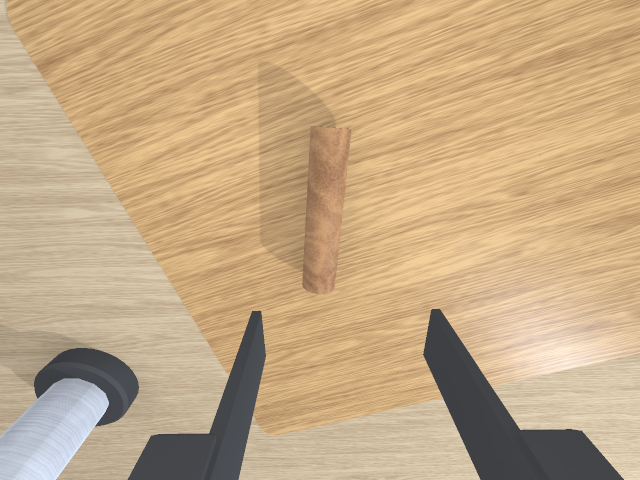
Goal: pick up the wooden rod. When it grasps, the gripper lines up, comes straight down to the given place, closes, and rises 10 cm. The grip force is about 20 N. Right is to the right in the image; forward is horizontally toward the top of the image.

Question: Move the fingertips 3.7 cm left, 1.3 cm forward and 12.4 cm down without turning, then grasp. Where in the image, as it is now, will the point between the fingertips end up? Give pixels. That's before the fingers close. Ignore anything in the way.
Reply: [283, 208]

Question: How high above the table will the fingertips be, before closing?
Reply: 1.0 cm

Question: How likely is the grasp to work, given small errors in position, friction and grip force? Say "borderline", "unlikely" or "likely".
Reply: unlikely

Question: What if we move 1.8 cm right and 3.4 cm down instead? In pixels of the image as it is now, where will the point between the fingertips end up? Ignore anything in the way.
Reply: [375, 284]

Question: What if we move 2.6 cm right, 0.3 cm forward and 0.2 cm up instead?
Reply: [416, 329]

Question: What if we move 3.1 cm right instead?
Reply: [427, 332]

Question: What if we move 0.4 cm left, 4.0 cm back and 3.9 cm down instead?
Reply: [329, 341]
